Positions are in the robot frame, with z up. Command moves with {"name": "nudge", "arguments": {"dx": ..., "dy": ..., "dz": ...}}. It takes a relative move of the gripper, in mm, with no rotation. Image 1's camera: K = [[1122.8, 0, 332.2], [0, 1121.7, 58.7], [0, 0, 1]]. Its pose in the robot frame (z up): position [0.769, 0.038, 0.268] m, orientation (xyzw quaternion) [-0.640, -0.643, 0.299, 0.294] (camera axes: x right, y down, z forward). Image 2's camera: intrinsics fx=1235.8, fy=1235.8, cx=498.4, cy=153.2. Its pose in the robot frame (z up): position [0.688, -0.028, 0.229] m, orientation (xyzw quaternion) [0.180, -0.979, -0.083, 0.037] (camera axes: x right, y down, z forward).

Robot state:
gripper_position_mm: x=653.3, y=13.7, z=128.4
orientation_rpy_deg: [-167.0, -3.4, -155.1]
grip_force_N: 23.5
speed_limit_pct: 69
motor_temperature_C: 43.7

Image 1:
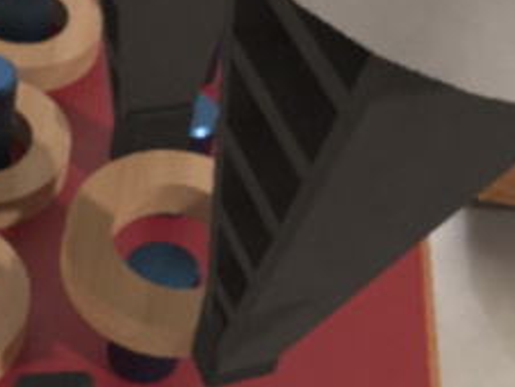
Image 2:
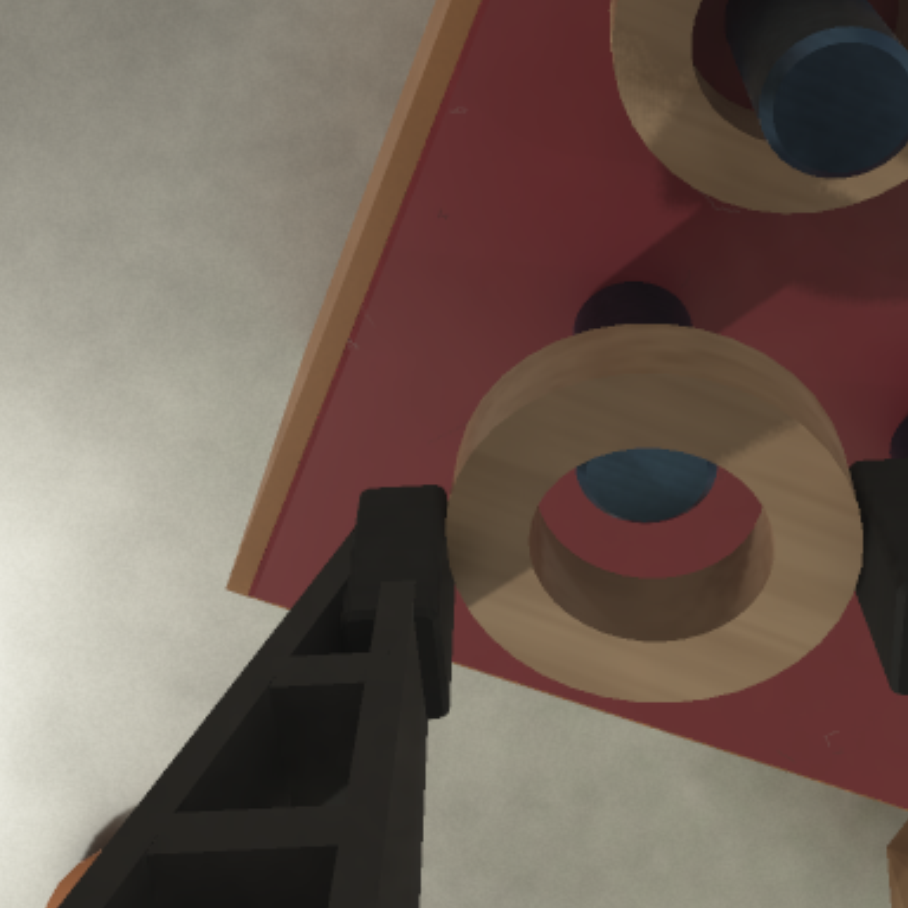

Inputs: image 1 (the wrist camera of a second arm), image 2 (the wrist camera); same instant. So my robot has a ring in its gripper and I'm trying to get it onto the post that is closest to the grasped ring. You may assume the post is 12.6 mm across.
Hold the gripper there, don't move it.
{"name": "nudge", "arguments": {"dx": 0.0, "dy": 0.0, "dz": 0.0}}
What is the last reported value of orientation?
[-167.0, -3.4, -155.1]
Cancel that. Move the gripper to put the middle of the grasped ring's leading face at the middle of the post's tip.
{"name": "nudge", "arguments": {"dx": 0.5, "dy": -1.0, "dz": -0.7}}
